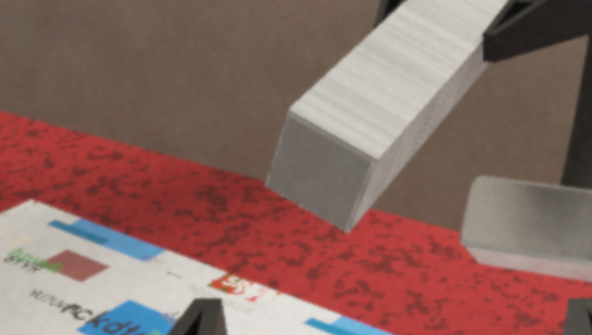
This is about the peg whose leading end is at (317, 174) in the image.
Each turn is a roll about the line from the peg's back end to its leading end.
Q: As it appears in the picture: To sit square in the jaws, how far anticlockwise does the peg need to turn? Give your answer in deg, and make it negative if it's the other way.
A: 26
